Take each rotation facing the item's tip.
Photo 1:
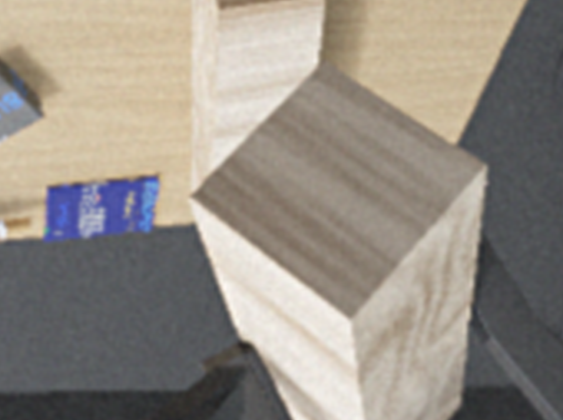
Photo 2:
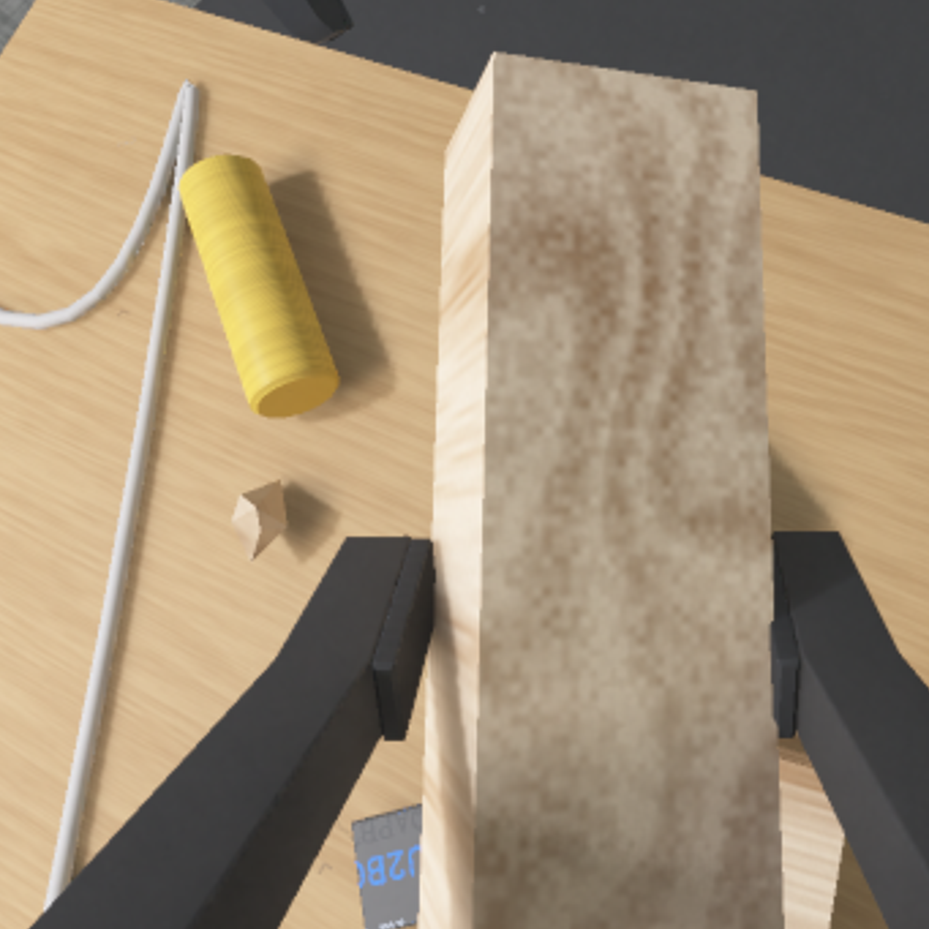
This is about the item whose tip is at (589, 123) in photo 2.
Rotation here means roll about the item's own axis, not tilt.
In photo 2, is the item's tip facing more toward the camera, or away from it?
Away
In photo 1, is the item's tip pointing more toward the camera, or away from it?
Toward
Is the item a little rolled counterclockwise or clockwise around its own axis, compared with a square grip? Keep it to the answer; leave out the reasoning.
Counterclockwise
